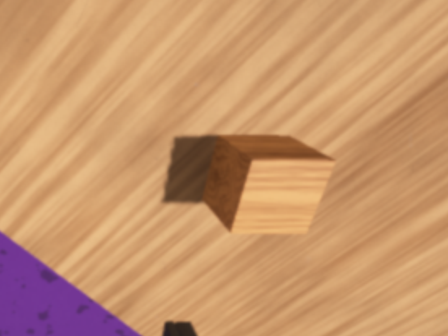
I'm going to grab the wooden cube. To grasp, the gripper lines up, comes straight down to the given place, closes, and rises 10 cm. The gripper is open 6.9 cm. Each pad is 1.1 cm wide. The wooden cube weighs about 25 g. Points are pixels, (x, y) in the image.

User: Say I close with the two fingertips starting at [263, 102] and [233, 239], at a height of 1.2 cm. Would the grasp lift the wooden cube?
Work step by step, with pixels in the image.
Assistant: Way in: clear.
The fingers overlap it by 2.2 cm from their tips.
Width at the pads: 3.4 cm
Once gripped, the pads press on it head-on.
Weight: about 25 g
Center of mass: [260, 182], 0.4 cm horizontally from the middle of where it's gripped
The pads can hold that.
Answer: Yes.
